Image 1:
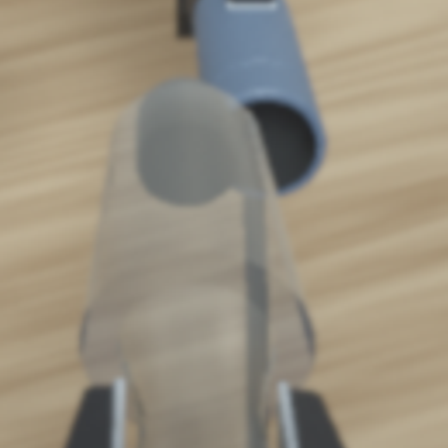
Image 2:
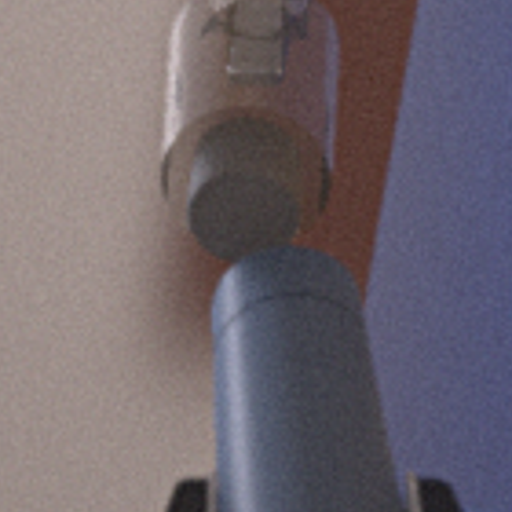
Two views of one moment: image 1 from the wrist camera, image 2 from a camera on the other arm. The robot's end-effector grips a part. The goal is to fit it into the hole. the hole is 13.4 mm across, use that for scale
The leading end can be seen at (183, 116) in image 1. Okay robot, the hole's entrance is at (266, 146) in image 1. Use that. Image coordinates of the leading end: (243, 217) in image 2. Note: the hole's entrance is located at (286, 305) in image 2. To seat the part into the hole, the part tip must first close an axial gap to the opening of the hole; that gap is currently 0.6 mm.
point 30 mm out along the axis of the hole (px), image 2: (269, 142)
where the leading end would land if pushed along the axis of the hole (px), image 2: (243, 221)
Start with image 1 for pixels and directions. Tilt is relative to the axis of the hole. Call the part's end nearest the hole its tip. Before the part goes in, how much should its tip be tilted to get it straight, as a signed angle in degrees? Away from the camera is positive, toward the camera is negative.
+4.7°
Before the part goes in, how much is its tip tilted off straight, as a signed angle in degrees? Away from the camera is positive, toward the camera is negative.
-4.7°
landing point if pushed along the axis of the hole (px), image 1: (183, 113)
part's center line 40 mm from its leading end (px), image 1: (199, 393)
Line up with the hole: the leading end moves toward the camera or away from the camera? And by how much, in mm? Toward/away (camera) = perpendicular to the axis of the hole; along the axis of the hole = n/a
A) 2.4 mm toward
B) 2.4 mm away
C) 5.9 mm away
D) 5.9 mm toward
C
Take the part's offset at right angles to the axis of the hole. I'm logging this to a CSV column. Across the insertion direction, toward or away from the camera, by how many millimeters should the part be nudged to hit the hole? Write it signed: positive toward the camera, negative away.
-5.9
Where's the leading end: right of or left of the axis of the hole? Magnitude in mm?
left, 10.1 mm
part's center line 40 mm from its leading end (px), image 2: (255, 32)
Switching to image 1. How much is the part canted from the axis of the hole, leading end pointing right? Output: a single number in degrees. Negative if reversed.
0.5
